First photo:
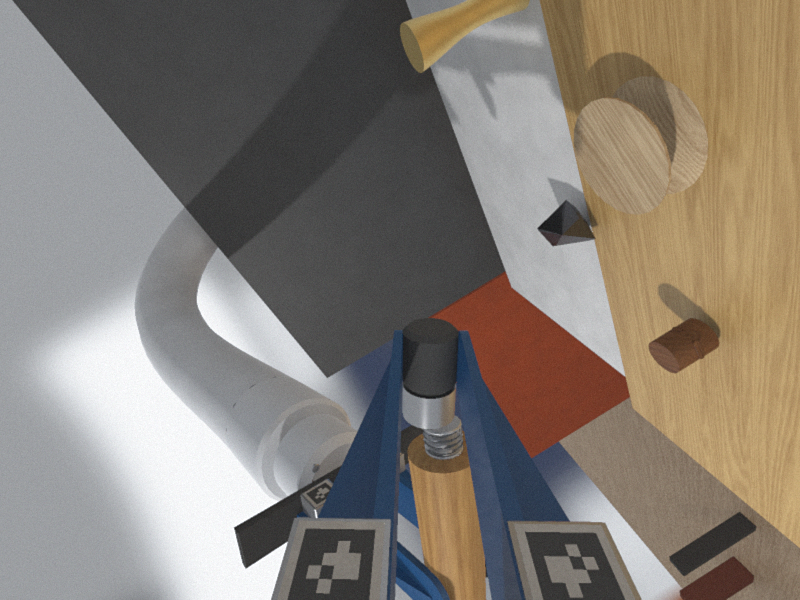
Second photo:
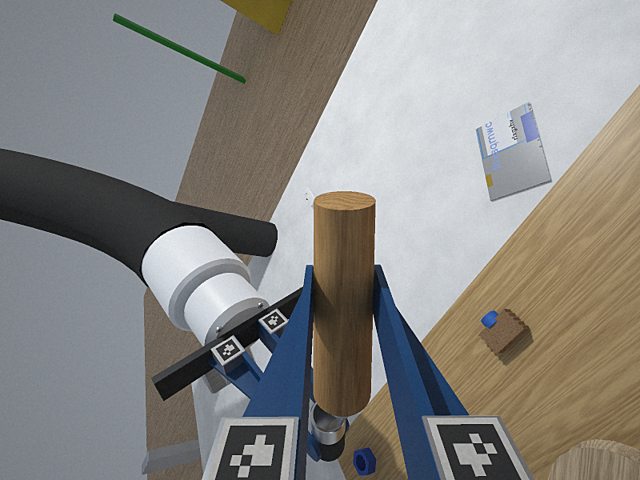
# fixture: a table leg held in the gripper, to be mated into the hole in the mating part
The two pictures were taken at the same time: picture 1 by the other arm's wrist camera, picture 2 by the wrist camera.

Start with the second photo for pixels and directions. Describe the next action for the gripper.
Tilt the table leg's back end 9° towards the camera, pivoting on its tip. Move the table leg 7 mm left and 1 mm towards the camera. Then slide it straight in.
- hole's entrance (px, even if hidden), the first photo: [428, 413]
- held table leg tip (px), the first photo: [441, 422]
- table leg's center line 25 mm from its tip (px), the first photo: [446, 476]
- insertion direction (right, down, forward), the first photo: [0.00, -0.94, -0.34]
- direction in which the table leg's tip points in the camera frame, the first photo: [-0.10, -0.97, -0.23]
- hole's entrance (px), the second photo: [328, 413]
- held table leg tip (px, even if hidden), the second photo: [341, 405]
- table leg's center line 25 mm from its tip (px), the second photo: [342, 371]
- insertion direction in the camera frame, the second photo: [0.01, 0.83, 0.56]
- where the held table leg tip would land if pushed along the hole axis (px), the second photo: [341, 413]
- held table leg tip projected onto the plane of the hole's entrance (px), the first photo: [442, 406]
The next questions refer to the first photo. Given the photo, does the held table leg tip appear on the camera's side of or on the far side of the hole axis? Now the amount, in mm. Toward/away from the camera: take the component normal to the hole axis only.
5 mm to the far side
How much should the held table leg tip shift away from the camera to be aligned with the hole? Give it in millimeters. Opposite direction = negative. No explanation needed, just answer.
-5
